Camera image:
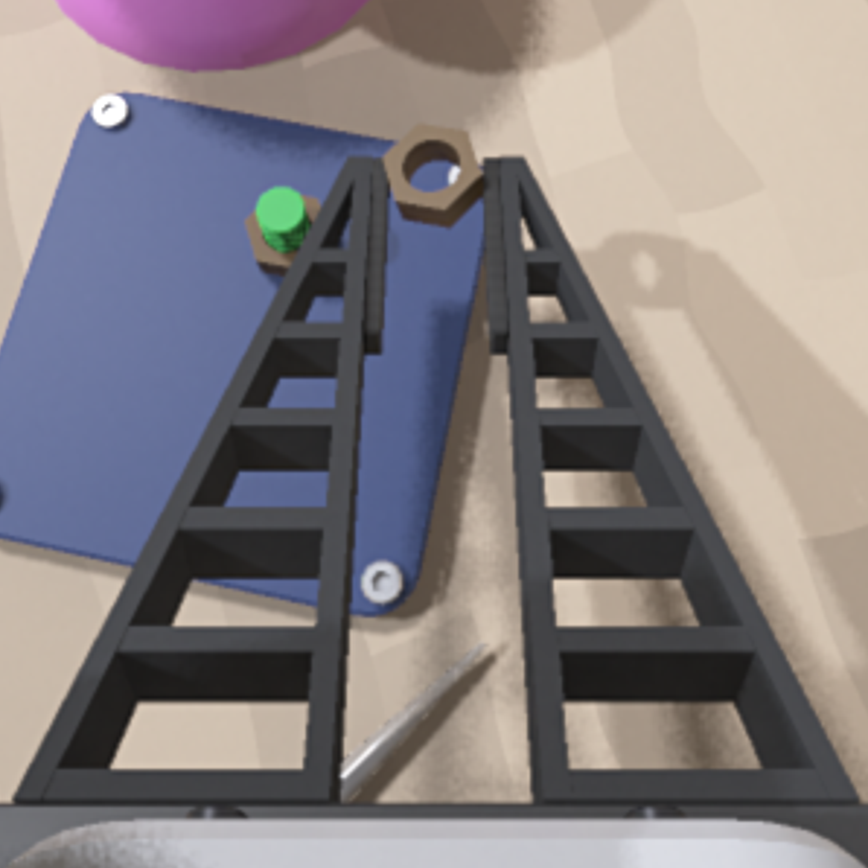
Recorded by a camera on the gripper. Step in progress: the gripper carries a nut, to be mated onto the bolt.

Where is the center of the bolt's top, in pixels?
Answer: (280, 209)
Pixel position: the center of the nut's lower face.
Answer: (437, 186)
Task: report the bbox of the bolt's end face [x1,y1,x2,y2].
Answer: [256, 187, 304, 231]
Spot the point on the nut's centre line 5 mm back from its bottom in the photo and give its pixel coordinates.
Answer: (433, 171)
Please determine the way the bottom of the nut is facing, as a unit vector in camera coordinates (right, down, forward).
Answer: [0.14, 0.44, 0.89]
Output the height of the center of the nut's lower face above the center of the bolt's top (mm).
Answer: 13.4 mm
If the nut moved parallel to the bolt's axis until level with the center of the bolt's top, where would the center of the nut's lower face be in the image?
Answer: (437, 218)
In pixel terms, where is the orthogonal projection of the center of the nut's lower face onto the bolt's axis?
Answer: (269, 176)
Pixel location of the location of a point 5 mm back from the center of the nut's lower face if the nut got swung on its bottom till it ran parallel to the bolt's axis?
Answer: (438, 173)
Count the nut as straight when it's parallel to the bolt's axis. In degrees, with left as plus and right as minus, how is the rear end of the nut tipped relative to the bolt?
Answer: +7.4°
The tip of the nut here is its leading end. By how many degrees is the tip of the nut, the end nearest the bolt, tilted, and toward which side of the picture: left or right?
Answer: 7.4° to the right
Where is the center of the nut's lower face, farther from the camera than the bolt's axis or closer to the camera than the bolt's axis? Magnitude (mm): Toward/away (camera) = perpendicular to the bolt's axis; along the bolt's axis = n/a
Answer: closer, 5.9 mm
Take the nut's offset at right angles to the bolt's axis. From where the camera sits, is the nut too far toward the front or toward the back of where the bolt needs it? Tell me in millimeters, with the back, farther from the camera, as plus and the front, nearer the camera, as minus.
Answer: -5.9 mm
